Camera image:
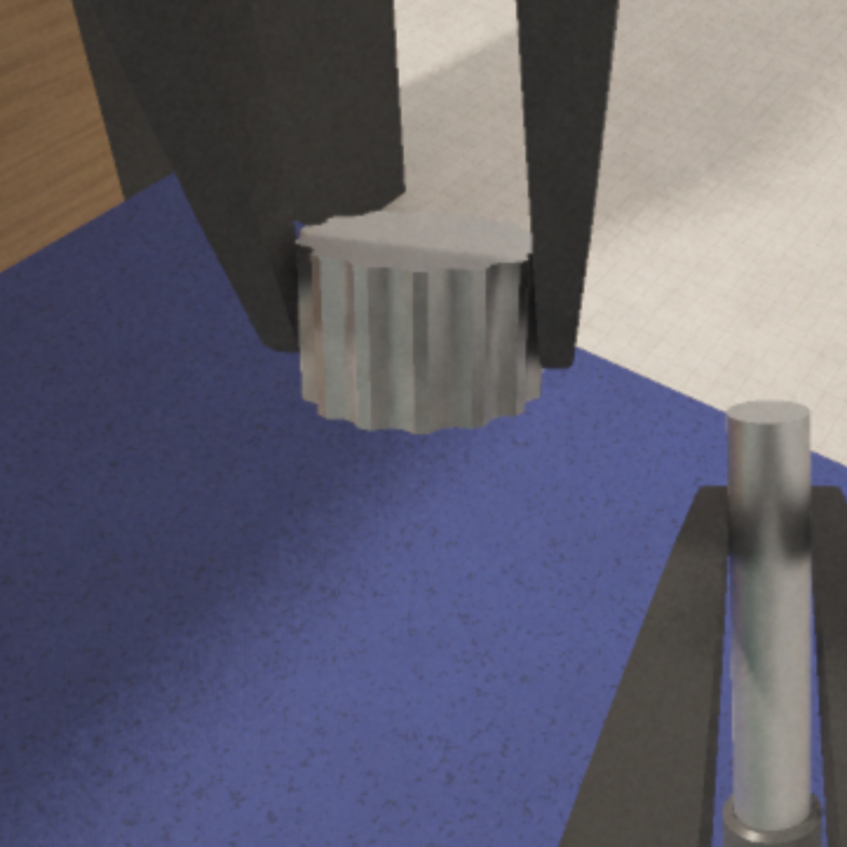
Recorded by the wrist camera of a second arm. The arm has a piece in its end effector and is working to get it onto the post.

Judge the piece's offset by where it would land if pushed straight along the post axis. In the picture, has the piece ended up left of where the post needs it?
Yes

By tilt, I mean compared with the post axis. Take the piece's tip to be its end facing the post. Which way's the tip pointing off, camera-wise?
Away from the camera.

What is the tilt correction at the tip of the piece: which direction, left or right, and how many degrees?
Right, 5°

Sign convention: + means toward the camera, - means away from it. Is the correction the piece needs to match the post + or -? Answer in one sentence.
The correction is +.
